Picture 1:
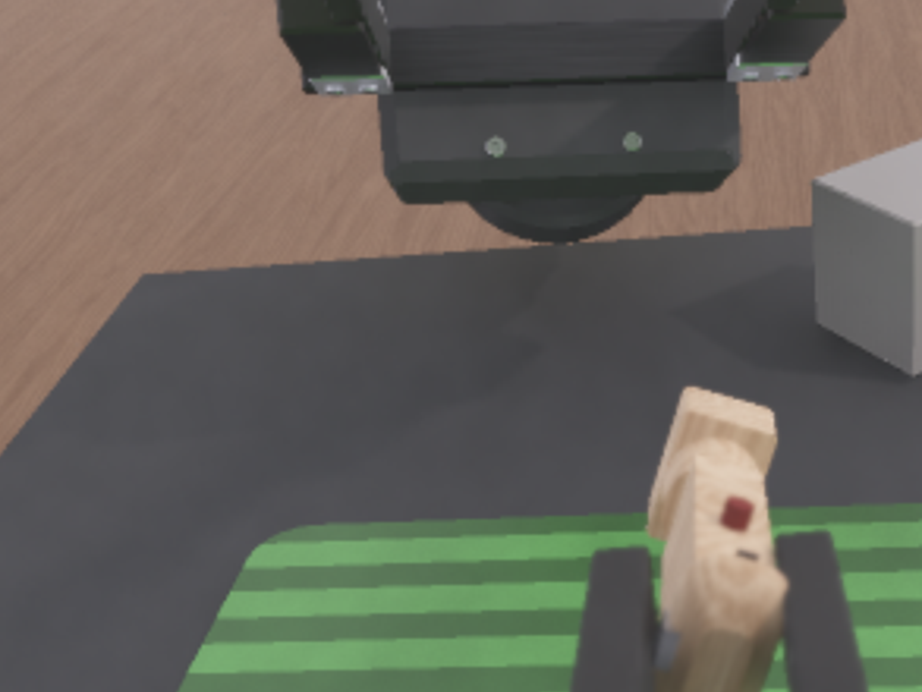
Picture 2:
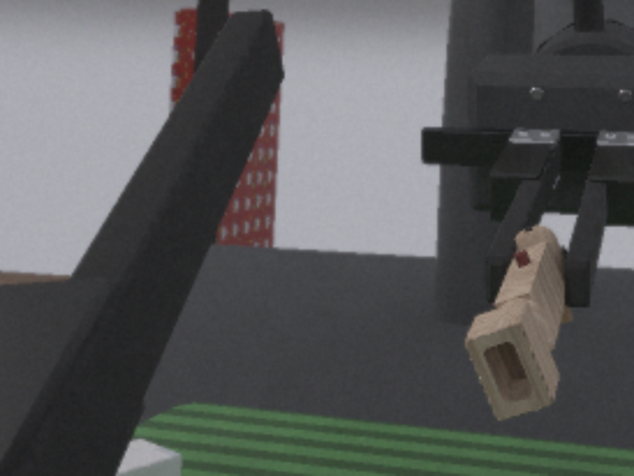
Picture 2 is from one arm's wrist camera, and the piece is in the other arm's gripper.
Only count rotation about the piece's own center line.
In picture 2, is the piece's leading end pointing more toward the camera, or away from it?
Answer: toward
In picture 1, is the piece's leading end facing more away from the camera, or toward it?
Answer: away
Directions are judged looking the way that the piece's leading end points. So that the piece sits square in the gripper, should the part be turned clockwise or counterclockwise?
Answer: counterclockwise
